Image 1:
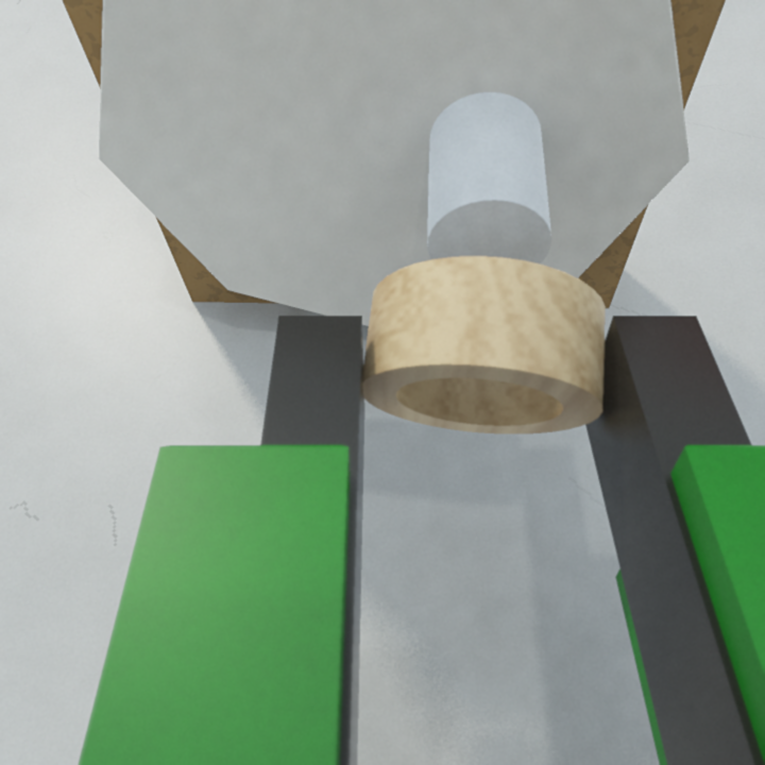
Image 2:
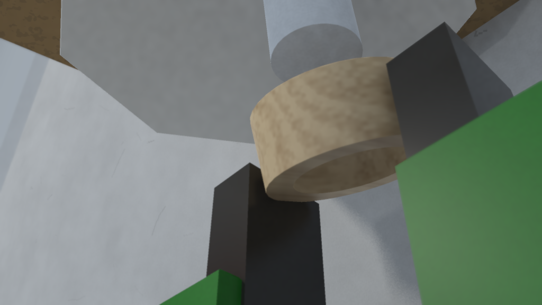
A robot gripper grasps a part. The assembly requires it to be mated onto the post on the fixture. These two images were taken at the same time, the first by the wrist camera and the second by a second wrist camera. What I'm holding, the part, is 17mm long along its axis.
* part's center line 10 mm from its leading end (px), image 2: [346, 143]
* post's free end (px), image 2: [316, 58]
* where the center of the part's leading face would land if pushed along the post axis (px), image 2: [327, 66]
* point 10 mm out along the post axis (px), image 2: [322, 91]
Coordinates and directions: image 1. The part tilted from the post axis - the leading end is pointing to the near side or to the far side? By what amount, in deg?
14° to the near side
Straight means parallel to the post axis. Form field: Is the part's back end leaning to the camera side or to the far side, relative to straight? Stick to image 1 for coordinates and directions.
The back end leans 14° to the far side.
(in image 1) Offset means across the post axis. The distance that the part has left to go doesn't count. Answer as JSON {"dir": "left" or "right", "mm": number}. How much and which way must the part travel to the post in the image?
{"dir": "right", "mm": 0.9}
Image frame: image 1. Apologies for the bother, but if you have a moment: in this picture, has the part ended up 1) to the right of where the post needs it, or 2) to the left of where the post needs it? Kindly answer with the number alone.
2
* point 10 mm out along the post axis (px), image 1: [490, 290]
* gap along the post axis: 10.9 mm
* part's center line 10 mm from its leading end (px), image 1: [481, 365]
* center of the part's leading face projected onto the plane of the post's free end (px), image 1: [484, 261]
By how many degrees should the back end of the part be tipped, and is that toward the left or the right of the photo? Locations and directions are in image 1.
6°, toward the right.
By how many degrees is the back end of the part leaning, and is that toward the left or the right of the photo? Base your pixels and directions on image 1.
6°, toward the left.
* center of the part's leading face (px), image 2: [334, 102]
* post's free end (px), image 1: [488, 245]
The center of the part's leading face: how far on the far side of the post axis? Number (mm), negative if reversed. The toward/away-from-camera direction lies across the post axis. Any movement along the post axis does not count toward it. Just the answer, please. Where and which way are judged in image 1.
4.0
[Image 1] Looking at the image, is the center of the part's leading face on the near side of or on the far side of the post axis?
far side
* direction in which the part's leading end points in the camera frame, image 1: [0.12, -0.95, 0.29]
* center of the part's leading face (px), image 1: [485, 309]
